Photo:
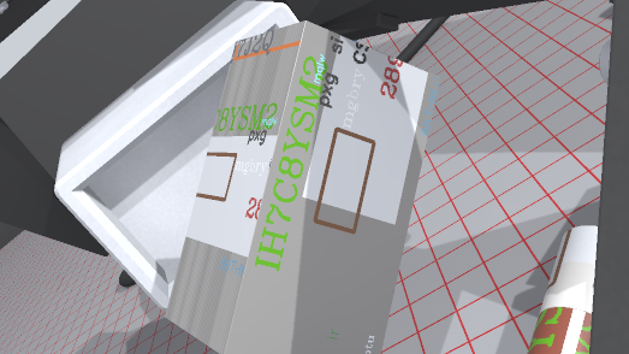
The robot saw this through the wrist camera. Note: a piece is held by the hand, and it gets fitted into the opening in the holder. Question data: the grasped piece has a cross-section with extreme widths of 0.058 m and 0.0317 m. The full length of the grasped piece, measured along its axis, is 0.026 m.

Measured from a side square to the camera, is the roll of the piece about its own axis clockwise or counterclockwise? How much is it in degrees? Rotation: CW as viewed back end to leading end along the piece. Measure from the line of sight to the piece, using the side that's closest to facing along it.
Clockwise, 7°

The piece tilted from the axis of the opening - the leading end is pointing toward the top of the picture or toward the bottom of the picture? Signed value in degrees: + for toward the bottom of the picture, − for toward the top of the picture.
+12

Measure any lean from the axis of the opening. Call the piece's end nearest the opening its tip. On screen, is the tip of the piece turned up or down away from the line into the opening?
down

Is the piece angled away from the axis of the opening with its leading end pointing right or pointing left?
Left

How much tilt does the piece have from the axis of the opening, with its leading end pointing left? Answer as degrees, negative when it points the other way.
+16

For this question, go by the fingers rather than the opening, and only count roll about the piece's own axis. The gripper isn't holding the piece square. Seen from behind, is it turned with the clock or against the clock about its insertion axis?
It's turned with the clock.

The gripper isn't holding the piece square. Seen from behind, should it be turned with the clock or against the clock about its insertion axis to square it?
It should be turned against the clock.

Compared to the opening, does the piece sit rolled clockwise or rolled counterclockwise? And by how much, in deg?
Counterclockwise, 32°

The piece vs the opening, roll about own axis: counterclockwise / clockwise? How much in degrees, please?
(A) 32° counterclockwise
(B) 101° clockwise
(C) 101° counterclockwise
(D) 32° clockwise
A
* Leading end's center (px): [265, 194]
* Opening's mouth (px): [220, 165]
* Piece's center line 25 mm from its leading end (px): [338, 205]
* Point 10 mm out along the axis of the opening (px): [228, 176]
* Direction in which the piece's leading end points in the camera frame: [-0.39, 0.01, 0.92]
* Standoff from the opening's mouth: 26 mm
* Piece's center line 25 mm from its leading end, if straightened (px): [303, 238]
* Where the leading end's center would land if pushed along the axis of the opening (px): [238, 163]
